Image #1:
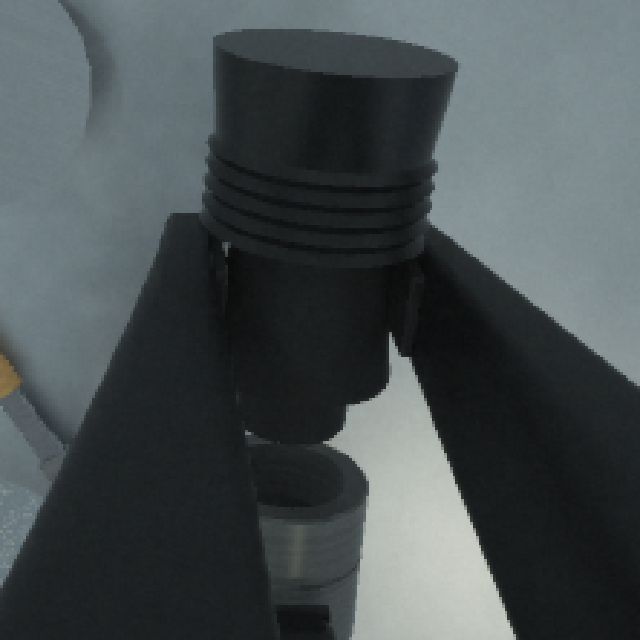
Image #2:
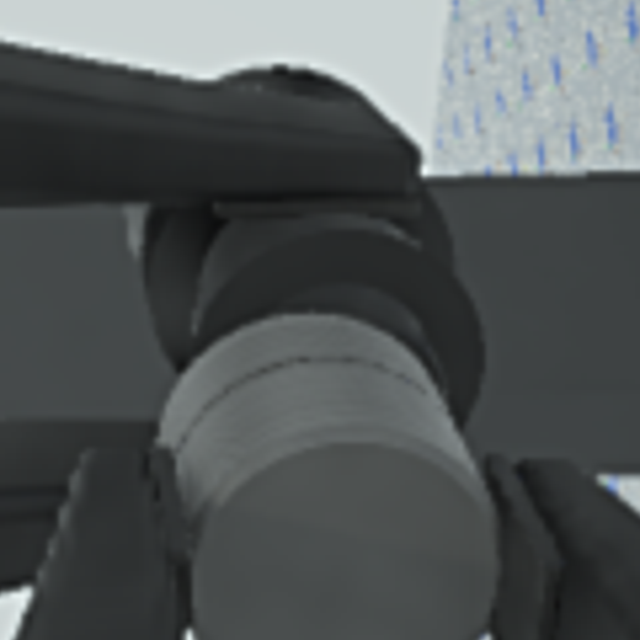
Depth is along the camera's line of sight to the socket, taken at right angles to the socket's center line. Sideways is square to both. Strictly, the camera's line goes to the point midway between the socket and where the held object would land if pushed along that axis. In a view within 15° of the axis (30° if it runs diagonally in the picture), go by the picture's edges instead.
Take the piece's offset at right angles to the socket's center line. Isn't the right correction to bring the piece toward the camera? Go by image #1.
Yes
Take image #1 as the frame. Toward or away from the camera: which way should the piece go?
Toward the camera
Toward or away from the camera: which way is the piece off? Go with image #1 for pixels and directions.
Away from the camera
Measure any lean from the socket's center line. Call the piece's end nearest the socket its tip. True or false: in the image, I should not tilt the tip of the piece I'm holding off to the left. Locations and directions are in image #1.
True
